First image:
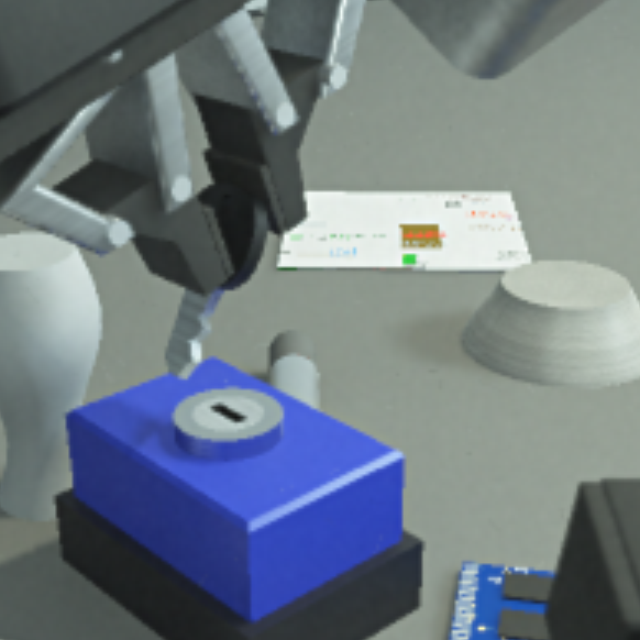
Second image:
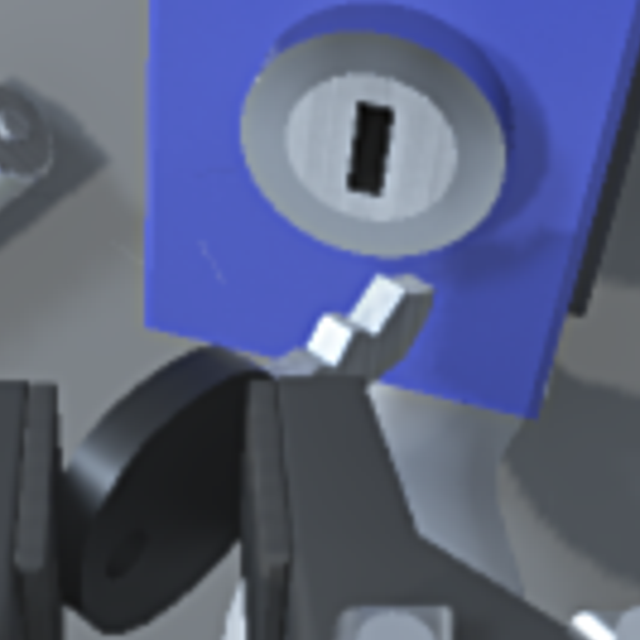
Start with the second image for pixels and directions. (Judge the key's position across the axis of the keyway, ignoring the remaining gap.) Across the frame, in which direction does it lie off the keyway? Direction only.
right
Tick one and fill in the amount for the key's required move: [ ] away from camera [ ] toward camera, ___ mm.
Toward camera, 6.4 mm
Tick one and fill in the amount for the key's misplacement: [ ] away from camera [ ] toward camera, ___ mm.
Away from camera, 6.4 mm
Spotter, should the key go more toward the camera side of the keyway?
Yes
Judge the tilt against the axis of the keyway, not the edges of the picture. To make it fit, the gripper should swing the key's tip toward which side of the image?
Left
